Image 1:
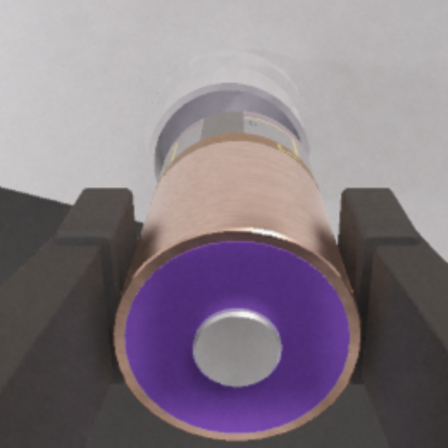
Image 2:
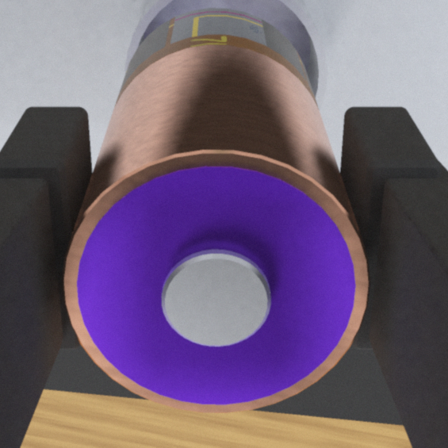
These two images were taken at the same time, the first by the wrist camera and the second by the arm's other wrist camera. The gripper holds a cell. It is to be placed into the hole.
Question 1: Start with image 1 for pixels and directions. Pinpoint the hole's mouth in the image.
[229, 166]
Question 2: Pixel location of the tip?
[237, 187]
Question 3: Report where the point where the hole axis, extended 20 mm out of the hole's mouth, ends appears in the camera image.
[229, 206]
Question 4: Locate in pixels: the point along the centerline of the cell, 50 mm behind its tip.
[237, 345]
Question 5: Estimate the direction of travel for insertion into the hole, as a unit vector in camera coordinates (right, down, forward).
[-0.01, -0.47, 0.88]
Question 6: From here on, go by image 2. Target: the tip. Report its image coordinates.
[216, 102]
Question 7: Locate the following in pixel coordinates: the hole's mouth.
[225, 78]
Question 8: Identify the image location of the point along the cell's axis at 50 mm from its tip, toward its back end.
[216, 295]
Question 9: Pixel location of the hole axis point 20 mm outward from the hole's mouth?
[225, 122]
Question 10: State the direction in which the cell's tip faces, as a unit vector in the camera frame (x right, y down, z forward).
[0.00, -0.45, 0.89]
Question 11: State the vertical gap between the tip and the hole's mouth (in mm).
11.2 mm
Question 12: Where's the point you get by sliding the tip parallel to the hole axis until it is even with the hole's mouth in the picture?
[217, 79]
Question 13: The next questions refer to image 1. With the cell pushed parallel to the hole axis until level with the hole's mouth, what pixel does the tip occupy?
[236, 165]
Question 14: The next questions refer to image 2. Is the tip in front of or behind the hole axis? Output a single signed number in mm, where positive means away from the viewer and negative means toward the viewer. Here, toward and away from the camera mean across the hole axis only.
0.1
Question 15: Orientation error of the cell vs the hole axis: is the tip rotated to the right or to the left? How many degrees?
Left, 1°
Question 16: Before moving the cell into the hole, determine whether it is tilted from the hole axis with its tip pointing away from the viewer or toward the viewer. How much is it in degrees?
Toward, 1°
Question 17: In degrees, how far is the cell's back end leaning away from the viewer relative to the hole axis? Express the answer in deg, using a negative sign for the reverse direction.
1
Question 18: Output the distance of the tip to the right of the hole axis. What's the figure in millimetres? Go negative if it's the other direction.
-1.3
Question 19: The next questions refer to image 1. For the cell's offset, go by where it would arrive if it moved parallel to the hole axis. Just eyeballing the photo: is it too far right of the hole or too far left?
It's too far right.
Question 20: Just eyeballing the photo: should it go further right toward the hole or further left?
It should go further left.
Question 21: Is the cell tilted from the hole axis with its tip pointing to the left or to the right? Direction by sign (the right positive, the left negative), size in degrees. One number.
1
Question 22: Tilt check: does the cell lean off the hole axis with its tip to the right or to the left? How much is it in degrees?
Right, 1°
